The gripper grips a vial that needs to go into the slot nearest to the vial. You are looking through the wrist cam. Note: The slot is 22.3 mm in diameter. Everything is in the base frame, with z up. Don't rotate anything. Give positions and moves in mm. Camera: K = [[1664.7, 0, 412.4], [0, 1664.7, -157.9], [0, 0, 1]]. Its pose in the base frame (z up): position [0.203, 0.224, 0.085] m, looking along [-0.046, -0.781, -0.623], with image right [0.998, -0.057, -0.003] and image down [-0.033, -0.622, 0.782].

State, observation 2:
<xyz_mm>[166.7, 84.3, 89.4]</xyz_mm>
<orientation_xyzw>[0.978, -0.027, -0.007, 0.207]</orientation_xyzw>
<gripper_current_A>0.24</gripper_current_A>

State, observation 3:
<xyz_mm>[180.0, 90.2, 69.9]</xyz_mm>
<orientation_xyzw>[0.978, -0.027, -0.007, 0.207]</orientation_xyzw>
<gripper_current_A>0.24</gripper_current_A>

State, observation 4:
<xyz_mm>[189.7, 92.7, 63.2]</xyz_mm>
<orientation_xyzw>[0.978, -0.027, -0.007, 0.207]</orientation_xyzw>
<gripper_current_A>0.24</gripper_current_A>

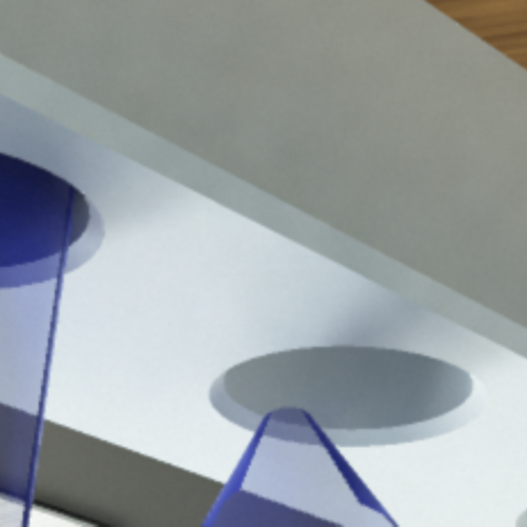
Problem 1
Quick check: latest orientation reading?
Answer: [0.978, -0.027, -0.007, 0.207]

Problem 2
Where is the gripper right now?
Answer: [189.7, 92.7, 63.2]
